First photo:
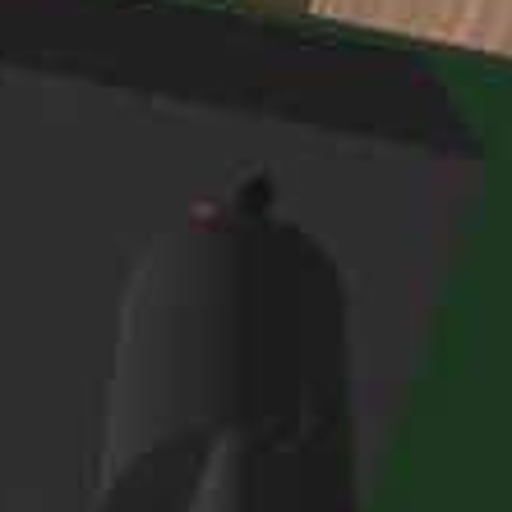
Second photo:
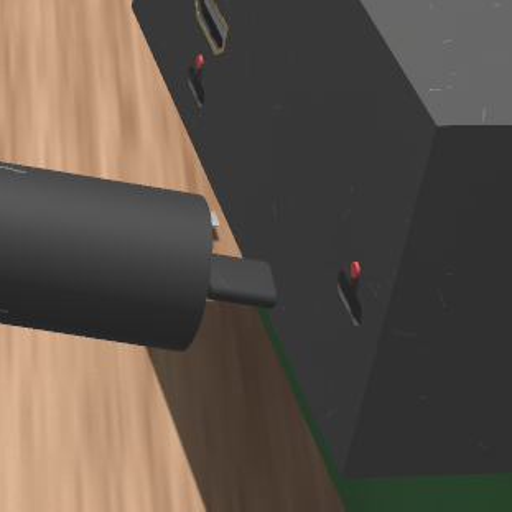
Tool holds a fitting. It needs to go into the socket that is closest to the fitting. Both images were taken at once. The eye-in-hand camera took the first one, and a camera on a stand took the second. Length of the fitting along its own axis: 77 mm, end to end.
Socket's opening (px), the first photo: (249, 221)
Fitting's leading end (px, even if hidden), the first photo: (234, 253)
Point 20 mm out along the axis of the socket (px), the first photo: (281, 320)
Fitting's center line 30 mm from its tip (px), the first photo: (228, 467)
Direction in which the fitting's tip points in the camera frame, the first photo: [0.05, -0.70, 0.72]
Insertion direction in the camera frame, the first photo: [-0.08, -0.61, 0.79]
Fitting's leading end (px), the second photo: (270, 285)
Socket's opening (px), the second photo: (349, 298)
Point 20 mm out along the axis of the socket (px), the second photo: (193, 301)
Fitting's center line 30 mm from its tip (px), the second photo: (29, 246)
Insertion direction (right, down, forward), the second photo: [0.99, 0.00, 0.17]
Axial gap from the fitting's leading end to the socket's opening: 11 mm
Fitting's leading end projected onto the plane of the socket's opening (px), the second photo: (358, 284)
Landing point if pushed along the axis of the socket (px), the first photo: (218, 200)
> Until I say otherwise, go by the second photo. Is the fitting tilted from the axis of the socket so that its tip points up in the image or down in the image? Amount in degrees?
Down, 9.9°
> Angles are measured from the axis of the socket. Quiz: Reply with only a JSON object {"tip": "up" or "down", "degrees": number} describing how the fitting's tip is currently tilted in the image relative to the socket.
{"tip": "down", "degrees": 9.9}
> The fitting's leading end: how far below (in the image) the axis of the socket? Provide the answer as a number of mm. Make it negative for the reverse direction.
-2
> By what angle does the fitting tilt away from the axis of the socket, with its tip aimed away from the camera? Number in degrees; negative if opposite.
-2.2
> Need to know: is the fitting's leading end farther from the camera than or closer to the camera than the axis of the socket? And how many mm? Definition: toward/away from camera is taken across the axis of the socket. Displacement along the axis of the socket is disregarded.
Closer, 3 mm
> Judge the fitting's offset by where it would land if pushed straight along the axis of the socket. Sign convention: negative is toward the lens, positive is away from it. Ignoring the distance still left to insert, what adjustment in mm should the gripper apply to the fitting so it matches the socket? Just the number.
3
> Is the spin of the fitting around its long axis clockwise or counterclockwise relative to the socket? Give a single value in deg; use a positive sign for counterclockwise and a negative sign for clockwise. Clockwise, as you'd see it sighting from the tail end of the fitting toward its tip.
-1.3
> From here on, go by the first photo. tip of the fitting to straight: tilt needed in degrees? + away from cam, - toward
+3.6°
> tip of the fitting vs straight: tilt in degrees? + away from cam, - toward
-3.6°
